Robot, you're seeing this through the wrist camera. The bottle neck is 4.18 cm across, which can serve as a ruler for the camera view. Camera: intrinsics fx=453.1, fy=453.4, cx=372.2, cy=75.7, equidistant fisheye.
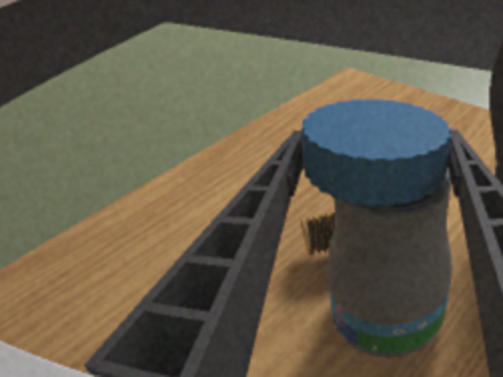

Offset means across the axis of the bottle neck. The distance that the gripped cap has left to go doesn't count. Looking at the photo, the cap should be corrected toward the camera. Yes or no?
No

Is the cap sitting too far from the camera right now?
No

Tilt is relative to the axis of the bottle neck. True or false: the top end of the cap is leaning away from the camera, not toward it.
True

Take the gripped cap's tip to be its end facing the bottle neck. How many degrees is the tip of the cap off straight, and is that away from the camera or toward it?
8.6°, toward the camera

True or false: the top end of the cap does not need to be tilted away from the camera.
True

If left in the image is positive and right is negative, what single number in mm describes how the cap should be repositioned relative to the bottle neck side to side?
-6.0 mm

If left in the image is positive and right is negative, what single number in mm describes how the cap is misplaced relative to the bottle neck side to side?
+6.0 mm

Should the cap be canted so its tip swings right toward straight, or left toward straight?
Right

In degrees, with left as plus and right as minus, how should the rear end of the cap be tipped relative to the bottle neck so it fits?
+2.5°

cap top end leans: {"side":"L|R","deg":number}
{"side":"R","deg":2.5}
